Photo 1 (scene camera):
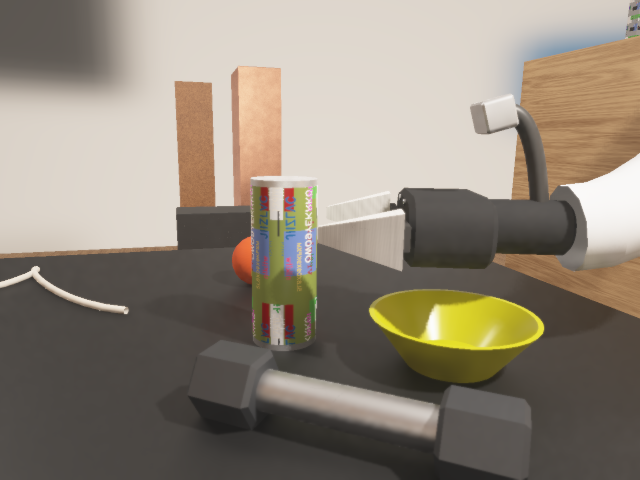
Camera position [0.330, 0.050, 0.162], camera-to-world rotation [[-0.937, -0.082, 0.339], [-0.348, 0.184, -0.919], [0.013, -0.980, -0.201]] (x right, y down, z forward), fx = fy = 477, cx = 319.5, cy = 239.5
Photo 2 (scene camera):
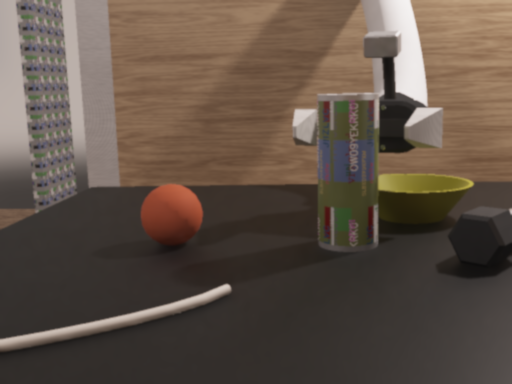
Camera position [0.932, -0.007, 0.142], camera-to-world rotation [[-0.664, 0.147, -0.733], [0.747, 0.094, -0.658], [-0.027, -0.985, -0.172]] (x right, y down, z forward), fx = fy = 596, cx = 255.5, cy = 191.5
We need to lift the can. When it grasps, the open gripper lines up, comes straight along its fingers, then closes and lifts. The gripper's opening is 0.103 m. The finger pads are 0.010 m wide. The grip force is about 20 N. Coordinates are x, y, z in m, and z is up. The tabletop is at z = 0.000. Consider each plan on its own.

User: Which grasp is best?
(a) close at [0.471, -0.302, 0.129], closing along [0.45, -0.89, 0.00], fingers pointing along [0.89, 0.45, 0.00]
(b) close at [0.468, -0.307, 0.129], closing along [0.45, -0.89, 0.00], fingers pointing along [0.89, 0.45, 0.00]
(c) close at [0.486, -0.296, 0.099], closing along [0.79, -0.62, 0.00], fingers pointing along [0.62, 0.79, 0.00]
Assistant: (c)

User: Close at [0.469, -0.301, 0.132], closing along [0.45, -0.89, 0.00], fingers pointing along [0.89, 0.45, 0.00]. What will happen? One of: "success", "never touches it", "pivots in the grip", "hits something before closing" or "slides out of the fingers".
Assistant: slides out of the fingers

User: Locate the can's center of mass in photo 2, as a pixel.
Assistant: [347, 170]
